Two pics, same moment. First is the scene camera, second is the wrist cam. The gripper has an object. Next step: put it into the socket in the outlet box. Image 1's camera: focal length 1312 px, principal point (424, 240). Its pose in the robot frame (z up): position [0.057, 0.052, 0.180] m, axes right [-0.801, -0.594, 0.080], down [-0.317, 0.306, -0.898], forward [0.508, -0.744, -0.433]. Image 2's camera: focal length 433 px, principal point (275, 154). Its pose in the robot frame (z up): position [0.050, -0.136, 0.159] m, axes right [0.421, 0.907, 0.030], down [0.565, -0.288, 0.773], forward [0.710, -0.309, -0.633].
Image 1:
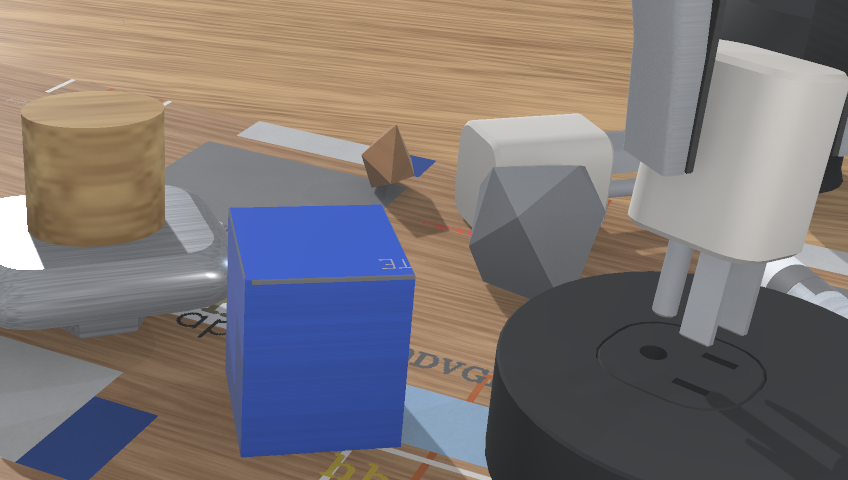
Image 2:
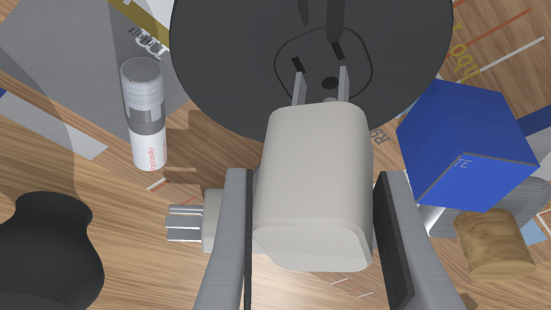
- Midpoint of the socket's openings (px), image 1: (681, 363)
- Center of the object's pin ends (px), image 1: (689, 325)
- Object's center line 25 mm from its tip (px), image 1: (723, 198)
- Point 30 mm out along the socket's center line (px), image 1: (708, 221)
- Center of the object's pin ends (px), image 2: (326, 88)
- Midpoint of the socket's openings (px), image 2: (323, 70)
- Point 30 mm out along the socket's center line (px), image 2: (335, 143)
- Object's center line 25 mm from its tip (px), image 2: (320, 156)
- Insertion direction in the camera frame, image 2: [-0.03, -0.77, 0.63]
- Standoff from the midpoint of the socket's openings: 8.6 mm
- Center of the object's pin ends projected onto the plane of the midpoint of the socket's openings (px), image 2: (323, 69)
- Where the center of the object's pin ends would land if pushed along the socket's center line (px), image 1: (682, 364)
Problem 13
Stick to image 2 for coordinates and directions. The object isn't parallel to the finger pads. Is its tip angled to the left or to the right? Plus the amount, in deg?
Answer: 8.8° right
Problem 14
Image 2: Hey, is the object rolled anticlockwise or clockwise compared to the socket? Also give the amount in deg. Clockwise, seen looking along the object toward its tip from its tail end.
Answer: 7.4° clockwise
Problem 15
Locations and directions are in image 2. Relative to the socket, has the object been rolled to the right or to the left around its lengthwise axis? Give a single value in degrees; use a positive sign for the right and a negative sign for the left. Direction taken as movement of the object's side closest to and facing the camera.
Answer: 7.4
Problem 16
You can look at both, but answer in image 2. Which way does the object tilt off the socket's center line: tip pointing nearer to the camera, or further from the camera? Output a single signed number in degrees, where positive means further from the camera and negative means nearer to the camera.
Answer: -2.5
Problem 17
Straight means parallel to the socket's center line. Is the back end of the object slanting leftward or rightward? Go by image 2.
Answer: It slants leftward.
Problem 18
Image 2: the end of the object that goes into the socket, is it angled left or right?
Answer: right
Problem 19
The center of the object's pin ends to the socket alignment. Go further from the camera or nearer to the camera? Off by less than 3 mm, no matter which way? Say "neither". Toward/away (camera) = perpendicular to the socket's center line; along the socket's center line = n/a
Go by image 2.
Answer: neither
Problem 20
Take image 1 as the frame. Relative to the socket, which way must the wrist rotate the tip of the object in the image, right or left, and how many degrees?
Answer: Right, 3.6 degrees
